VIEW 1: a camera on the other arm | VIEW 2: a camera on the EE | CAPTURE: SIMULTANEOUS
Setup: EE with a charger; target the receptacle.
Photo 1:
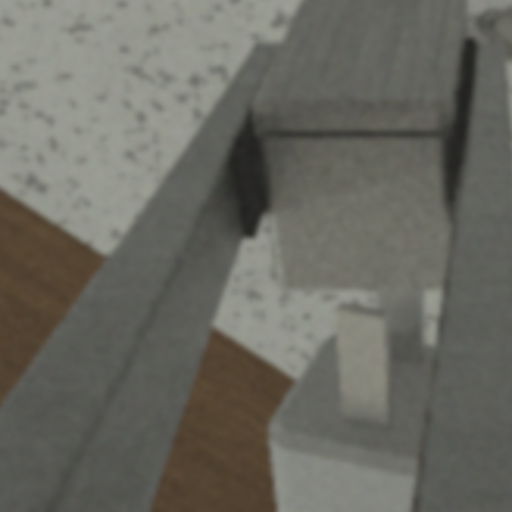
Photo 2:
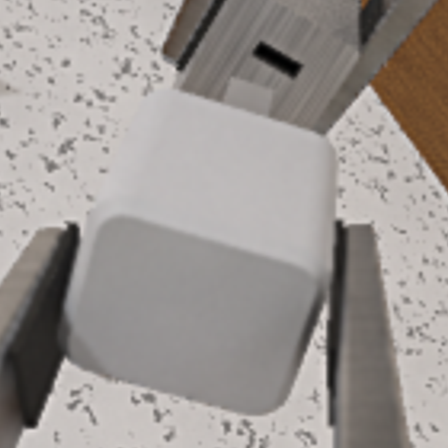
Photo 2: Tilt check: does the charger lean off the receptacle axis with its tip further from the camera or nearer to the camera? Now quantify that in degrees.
Further, 2 deg
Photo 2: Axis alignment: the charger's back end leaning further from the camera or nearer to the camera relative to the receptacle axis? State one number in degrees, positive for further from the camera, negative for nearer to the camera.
-2
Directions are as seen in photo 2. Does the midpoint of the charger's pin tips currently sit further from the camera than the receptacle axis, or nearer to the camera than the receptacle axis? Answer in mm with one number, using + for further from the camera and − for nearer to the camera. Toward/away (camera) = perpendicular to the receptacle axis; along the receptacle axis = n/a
+0.7
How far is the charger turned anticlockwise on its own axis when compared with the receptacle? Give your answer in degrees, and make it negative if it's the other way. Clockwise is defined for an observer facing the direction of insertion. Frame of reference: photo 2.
+14
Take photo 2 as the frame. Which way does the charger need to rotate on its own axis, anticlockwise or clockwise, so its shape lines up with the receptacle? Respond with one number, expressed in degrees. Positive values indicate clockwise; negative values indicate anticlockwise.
+14
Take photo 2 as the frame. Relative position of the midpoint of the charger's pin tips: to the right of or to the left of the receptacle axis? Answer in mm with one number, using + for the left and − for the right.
+1.5
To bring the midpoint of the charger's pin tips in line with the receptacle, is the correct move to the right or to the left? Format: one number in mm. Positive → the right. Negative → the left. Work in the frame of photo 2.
+1.5
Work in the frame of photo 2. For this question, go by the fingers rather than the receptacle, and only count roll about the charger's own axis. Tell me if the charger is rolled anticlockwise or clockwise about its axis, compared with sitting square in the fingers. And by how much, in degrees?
Clockwise, 20 deg
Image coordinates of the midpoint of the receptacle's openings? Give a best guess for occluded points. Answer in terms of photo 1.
[382, 213]
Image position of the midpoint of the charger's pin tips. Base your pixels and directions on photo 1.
[380, 276]
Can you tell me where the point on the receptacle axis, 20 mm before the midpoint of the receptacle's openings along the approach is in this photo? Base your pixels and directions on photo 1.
[393, 339]
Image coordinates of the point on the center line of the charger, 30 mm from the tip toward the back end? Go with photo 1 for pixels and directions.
[390, 453]
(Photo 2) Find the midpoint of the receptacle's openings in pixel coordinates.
[256, 92]
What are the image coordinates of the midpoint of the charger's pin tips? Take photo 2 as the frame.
[238, 125]
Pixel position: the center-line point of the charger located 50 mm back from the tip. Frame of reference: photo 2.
[190, 316]
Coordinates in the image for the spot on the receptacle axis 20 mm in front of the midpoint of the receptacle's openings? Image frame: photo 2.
[243, 153]
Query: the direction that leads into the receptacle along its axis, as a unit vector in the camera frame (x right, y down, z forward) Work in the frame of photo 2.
[0.03, -0.52, 0.86]
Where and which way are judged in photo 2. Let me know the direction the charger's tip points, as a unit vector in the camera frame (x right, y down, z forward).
[0.03, -0.48, 0.87]
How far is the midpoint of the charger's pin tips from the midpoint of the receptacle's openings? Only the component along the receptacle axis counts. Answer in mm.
10.7 mm
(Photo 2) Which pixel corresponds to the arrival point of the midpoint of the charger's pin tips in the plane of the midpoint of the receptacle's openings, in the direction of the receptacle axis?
[245, 94]
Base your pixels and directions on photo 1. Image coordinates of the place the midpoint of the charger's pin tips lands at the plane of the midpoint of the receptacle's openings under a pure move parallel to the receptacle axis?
[374, 208]
